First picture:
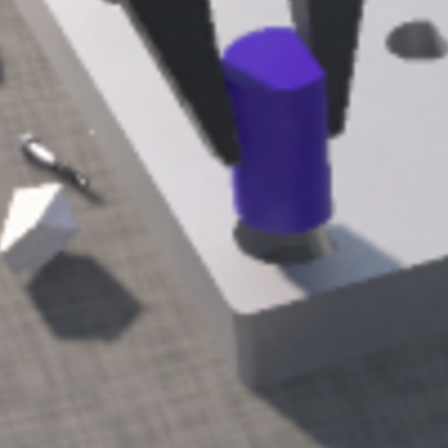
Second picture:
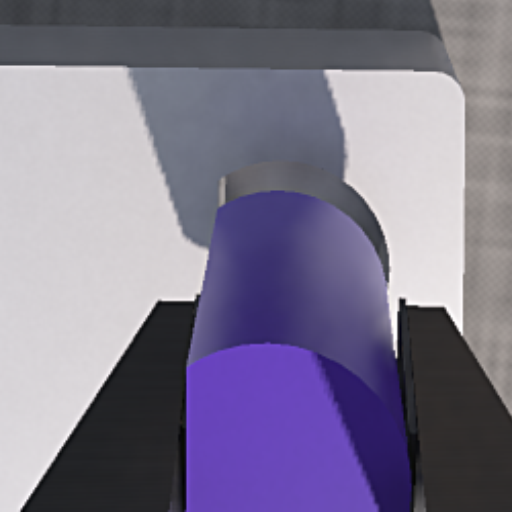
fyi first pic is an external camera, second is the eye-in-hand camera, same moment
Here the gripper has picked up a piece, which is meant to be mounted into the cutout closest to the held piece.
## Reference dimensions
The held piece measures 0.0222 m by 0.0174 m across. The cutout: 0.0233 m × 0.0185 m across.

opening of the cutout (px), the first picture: [290, 230]
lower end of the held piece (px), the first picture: [288, 200]
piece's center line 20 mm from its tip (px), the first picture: [281, 119]
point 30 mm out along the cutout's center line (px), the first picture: [280, 109]
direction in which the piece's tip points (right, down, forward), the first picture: [0.08, 0.77, 0.64]
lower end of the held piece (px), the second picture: [278, 297]
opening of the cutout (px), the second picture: [281, 267]
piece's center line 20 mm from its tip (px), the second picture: [272, 392]
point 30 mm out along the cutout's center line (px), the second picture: [273, 405]
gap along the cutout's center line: 7 mm
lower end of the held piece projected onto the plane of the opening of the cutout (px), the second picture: [280, 268]
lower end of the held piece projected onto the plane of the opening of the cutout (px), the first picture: [290, 229]

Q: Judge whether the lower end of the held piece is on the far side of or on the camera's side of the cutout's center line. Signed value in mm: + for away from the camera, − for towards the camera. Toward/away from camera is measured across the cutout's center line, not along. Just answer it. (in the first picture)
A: 0

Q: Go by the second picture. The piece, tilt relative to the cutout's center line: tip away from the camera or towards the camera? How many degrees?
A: 0°
